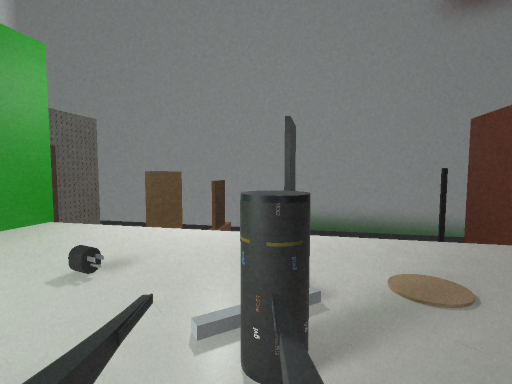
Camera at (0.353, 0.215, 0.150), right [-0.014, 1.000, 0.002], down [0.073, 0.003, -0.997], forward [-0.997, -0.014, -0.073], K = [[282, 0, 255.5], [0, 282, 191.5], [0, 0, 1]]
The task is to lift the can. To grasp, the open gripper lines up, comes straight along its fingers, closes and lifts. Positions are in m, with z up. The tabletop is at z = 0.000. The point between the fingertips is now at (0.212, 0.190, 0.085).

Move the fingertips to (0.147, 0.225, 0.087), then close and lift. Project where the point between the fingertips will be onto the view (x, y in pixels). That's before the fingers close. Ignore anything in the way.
(273, 257)

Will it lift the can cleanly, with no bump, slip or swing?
Yes.

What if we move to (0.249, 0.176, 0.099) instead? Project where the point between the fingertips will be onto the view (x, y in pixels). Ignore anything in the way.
(157, 304)

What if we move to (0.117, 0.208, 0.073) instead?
(252, 261)
